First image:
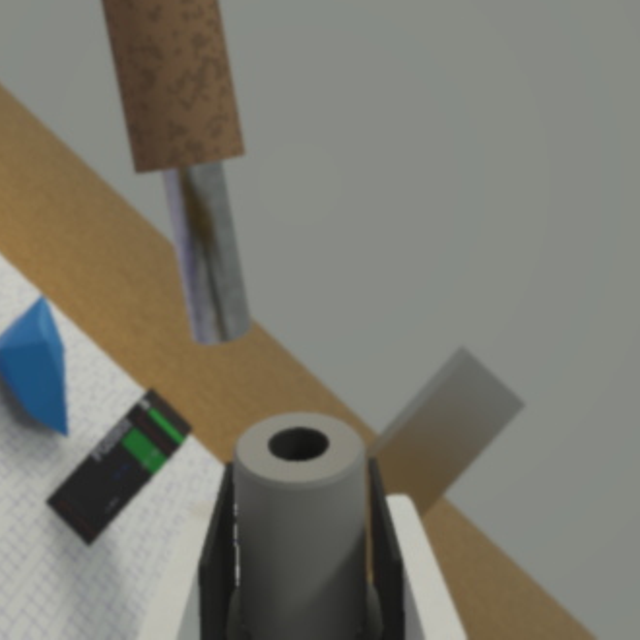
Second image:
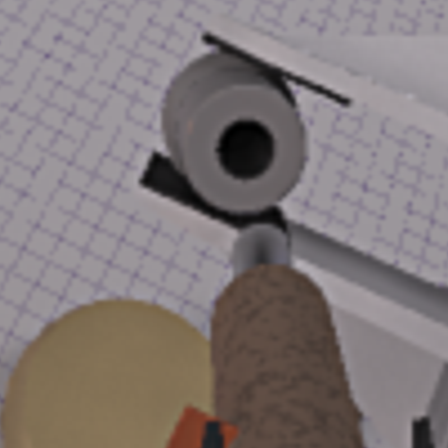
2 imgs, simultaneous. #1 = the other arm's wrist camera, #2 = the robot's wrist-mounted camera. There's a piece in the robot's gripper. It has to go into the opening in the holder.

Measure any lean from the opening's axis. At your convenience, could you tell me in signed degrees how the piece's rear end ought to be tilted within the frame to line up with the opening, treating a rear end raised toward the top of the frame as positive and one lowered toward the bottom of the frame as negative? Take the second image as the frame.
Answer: +7°
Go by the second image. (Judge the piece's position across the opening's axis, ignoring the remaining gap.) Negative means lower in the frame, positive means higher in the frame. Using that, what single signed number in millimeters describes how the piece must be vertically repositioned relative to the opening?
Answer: +7 mm
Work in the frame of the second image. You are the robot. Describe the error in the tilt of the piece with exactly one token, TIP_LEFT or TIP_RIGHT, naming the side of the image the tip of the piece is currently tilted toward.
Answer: TIP_RIGHT
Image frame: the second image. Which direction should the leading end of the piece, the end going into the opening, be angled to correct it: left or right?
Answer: left
